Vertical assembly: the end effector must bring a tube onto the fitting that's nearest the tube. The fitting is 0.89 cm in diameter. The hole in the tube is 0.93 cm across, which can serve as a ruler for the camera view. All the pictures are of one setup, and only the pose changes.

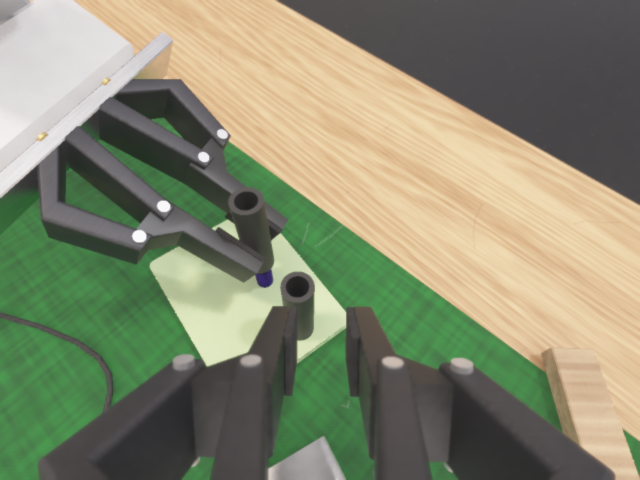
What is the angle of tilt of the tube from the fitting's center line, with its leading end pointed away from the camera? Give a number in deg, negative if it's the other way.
-0.4
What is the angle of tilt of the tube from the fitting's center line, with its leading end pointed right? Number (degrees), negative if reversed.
0.3
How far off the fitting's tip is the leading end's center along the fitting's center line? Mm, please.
7.3 mm

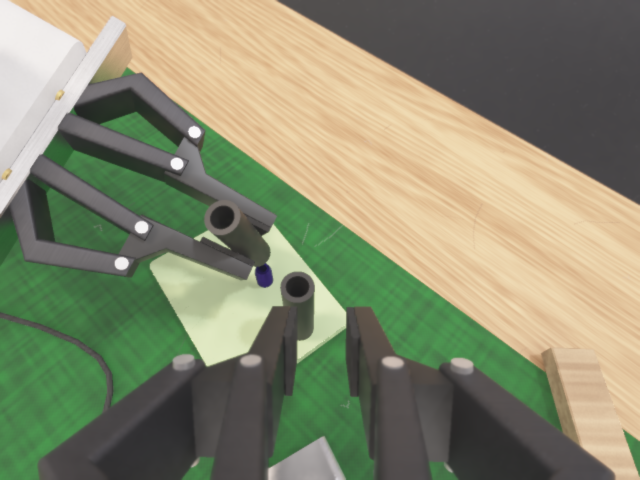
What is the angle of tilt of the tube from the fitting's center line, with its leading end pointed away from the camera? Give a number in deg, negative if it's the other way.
11.6
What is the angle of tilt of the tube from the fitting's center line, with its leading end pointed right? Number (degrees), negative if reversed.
11.2
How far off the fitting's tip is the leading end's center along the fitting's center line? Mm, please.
12.1 mm

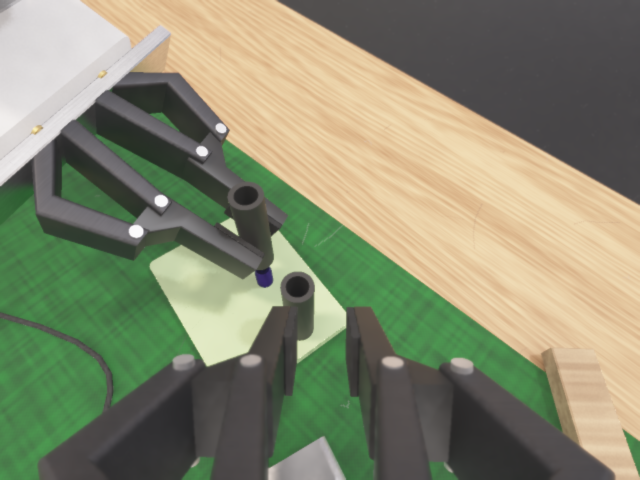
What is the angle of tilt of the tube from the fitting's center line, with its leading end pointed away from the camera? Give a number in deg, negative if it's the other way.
0.0
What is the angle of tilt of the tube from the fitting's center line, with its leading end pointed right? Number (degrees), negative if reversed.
0.0
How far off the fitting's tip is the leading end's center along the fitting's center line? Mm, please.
10.7 mm

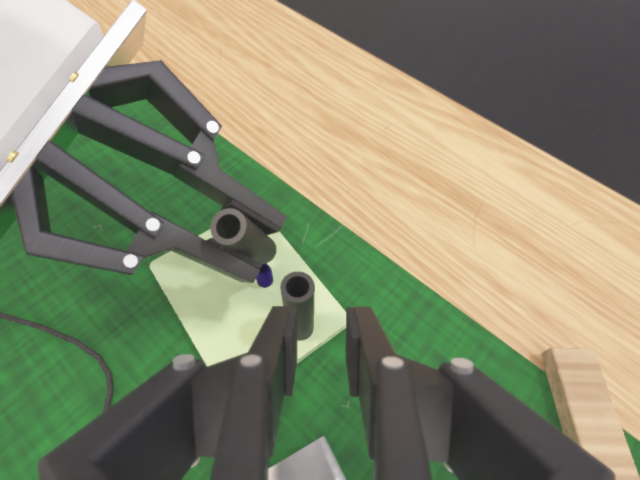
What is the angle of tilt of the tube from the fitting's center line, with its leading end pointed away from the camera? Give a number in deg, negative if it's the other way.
17.6
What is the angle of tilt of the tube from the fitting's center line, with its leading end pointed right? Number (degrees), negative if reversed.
13.0
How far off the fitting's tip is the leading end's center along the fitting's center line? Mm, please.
12.2 mm

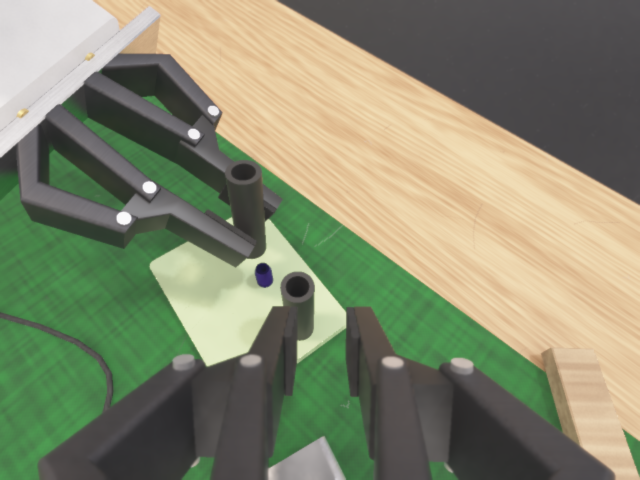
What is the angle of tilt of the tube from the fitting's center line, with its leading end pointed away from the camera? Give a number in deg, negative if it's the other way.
-4.7
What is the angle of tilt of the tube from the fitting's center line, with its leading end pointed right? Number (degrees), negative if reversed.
-4.6
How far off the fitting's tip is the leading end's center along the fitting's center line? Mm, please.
16.0 mm

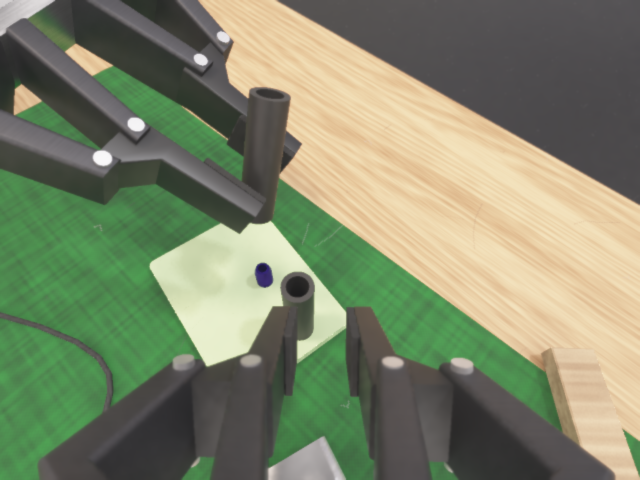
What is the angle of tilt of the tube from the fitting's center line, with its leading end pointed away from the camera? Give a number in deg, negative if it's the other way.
-17.8
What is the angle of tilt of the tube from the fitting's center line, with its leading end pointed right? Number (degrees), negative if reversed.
-15.1
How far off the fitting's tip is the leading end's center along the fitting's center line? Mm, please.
47.3 mm

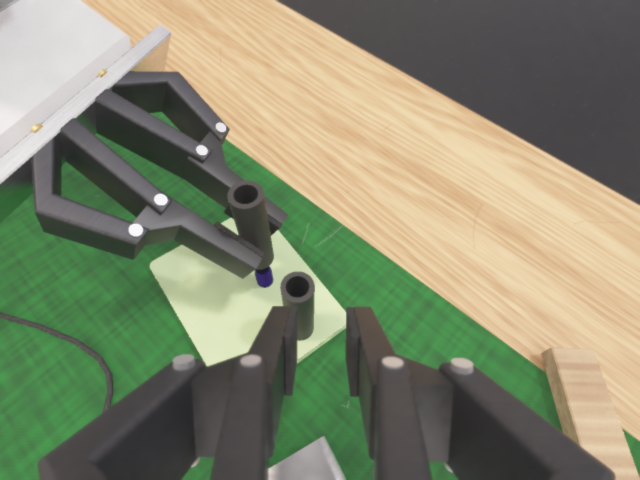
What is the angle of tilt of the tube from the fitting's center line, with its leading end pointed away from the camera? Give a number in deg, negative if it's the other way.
-0.3
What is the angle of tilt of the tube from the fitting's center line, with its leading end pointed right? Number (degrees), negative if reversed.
0.0
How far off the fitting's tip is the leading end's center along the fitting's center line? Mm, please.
11.2 mm
